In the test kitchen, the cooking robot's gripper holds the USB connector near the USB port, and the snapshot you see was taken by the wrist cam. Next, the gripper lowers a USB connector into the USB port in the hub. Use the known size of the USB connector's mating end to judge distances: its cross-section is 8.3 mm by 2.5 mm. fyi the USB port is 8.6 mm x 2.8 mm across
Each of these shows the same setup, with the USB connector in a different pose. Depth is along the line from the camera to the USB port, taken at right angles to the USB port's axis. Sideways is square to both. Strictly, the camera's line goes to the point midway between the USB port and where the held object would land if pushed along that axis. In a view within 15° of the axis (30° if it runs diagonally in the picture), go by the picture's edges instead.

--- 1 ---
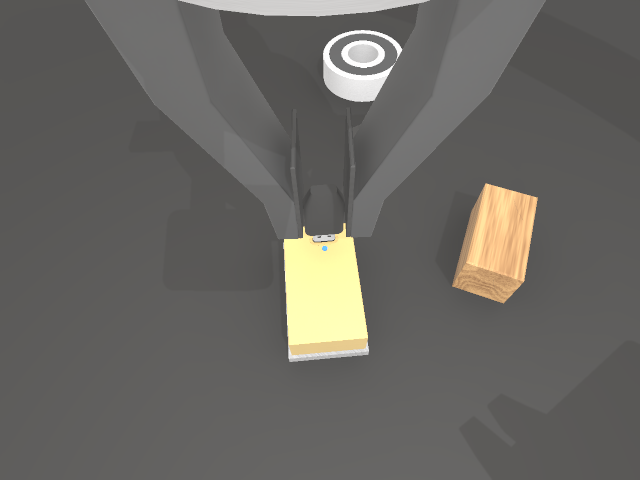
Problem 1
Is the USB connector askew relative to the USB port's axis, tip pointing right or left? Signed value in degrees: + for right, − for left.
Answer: -1
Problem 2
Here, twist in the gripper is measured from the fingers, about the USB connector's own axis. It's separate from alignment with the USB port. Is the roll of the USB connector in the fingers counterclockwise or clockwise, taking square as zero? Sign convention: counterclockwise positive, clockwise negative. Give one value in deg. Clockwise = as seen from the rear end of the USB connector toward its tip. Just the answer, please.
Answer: 4

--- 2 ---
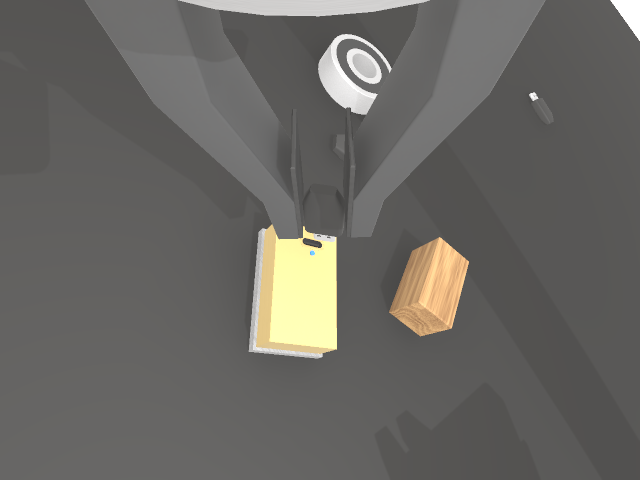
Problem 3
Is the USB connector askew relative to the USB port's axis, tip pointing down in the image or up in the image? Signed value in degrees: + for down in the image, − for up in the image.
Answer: 26
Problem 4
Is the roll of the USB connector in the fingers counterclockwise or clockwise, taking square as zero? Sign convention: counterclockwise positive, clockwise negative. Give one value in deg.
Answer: -12

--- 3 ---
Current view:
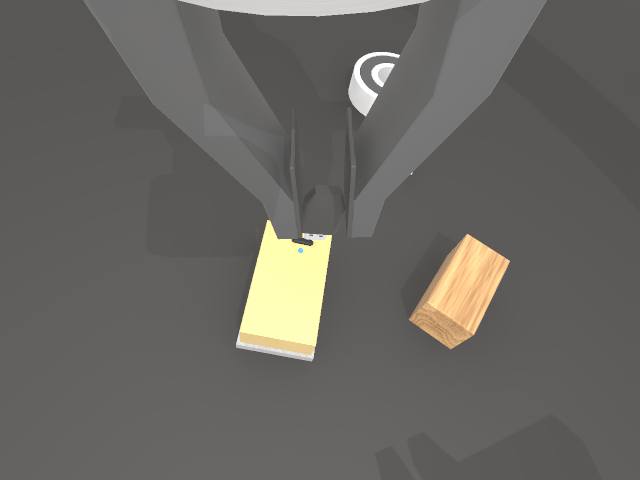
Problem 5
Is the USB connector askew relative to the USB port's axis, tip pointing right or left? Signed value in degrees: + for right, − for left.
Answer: 0
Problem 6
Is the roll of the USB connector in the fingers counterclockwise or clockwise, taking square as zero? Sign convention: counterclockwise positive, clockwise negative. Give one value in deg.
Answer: 0

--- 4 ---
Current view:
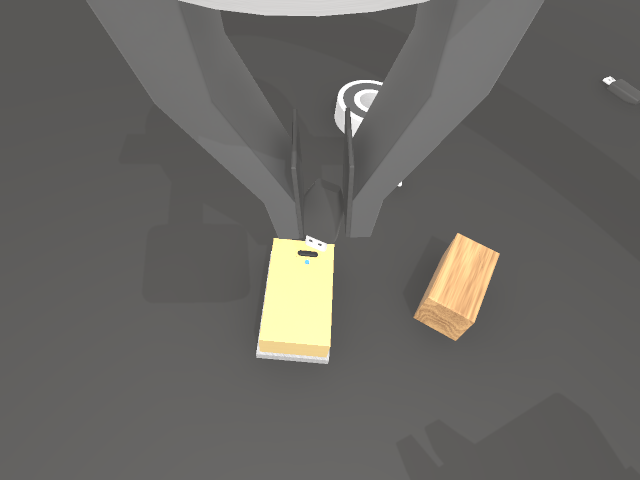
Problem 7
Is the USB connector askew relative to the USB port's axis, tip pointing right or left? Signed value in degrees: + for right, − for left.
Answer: -1
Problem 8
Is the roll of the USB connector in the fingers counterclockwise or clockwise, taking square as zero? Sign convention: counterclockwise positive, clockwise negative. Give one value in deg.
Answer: -24

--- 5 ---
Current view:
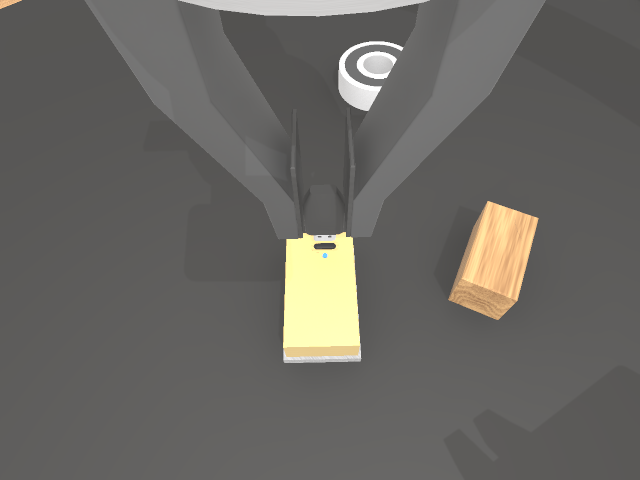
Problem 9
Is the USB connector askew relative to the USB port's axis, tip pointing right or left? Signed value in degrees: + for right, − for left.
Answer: 0
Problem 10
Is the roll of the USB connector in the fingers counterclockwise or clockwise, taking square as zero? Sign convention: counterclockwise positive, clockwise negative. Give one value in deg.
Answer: 0

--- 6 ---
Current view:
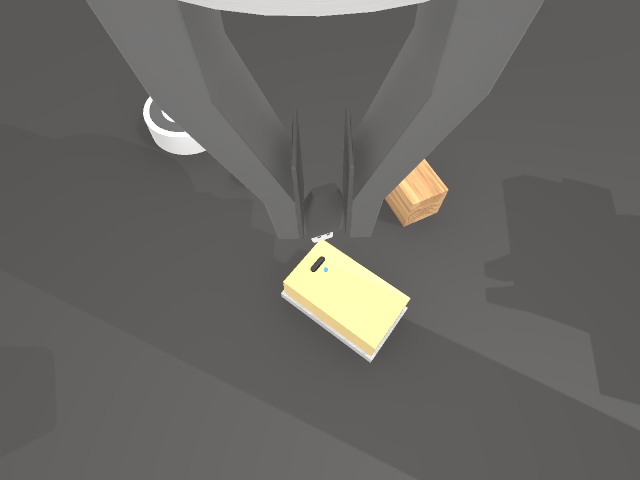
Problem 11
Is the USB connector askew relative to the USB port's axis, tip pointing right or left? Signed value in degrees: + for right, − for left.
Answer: 0
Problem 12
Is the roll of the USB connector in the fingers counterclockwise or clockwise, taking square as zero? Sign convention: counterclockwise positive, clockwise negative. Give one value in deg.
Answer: 20
